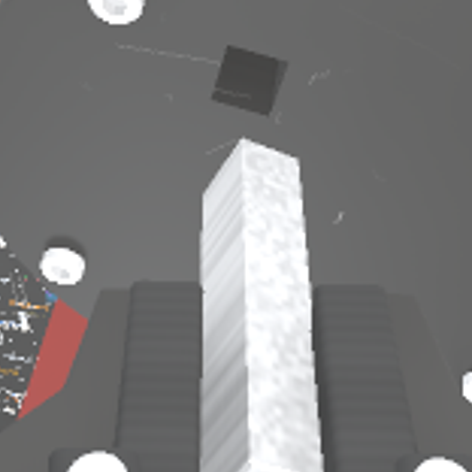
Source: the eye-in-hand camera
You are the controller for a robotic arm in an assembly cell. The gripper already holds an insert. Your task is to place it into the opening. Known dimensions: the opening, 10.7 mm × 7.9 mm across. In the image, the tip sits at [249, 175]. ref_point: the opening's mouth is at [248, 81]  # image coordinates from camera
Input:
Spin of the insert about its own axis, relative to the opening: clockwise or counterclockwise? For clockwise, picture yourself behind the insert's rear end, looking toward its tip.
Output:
Clockwise
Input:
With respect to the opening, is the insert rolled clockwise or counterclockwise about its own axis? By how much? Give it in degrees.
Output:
Clockwise, 14 degrees
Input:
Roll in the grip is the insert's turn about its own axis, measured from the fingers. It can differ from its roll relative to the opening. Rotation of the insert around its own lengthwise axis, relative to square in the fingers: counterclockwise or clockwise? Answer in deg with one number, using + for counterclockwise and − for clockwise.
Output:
-25
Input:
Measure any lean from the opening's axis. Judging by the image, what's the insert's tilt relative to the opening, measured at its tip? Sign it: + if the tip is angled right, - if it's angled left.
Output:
-9°
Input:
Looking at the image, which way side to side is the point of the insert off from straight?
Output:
Left
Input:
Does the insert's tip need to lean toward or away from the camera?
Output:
It needs to lean toward the camera.
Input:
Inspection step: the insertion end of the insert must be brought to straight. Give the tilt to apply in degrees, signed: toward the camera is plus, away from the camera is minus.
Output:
8°
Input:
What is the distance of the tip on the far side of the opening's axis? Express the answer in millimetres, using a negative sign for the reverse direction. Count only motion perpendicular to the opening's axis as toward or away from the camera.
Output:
0
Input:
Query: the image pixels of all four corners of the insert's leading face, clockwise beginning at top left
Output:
[241, 135], [297, 157], [257, 213], [202, 193]
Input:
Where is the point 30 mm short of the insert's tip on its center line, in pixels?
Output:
[258, 430]
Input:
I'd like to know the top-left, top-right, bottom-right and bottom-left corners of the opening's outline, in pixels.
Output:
[227, 44], [288, 62], [269, 116], [210, 100]
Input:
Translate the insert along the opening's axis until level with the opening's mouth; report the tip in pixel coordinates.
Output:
[265, 86]
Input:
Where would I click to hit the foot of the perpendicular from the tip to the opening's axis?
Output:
[231, 170]
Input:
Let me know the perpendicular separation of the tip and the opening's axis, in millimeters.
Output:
2 mm
